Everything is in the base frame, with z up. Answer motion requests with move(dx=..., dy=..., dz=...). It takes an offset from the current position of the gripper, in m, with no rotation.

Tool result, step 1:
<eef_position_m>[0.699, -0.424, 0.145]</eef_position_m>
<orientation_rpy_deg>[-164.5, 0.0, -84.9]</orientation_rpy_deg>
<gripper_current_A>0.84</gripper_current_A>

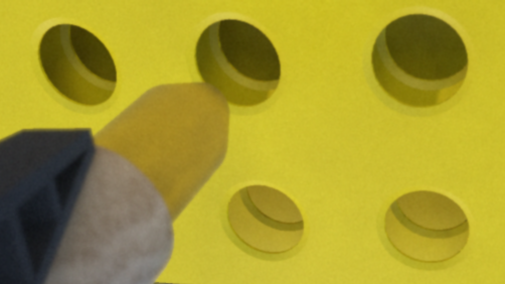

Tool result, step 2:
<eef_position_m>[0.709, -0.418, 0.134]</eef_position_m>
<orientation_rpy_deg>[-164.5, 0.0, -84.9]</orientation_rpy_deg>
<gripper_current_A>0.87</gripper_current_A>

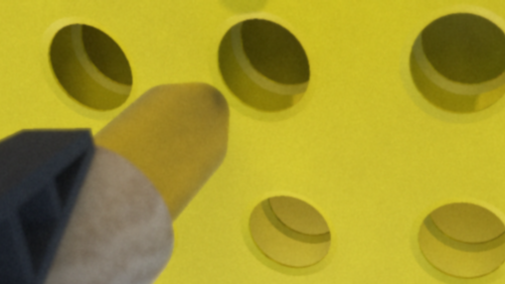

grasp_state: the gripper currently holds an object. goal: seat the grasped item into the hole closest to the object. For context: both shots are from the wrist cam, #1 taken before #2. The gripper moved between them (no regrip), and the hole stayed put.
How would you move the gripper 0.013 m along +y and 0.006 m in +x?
move(dx=0.006, dy=0.013, dz=0.000)
